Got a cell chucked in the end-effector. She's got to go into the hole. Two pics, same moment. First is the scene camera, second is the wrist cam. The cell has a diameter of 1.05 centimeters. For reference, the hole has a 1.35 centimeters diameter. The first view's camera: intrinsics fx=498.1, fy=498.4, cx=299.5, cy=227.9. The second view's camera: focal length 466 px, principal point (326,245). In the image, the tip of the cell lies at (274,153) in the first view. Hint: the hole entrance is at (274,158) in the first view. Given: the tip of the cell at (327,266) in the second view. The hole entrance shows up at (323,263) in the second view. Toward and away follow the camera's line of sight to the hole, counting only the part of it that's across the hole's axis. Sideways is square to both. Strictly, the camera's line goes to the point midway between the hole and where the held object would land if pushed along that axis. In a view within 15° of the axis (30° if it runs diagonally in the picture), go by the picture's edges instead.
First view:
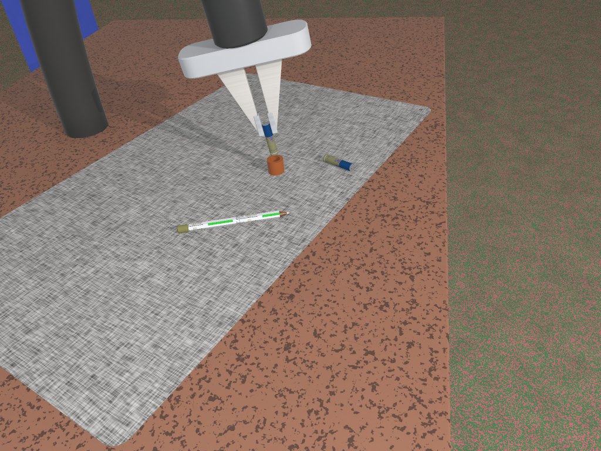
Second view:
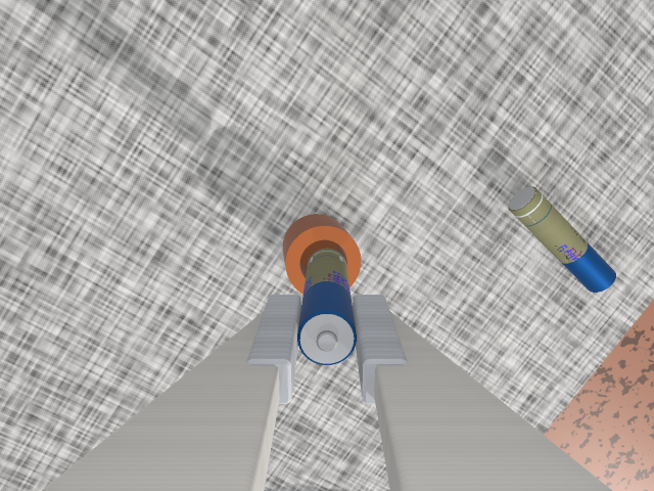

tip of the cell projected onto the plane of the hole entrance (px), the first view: (274,158)
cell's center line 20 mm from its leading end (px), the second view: (327,292)
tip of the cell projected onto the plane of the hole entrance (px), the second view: (323,259)
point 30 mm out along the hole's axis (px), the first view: (272,138)
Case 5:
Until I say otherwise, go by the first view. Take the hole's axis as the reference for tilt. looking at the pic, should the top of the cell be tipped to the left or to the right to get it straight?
right
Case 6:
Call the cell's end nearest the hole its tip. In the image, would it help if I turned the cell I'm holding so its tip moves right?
No
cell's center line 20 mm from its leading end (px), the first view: (270,140)
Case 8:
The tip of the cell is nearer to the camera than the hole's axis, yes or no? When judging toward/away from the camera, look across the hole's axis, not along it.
no
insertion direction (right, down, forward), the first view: [0.07, 0.78, 0.63]
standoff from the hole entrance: 7.1 mm
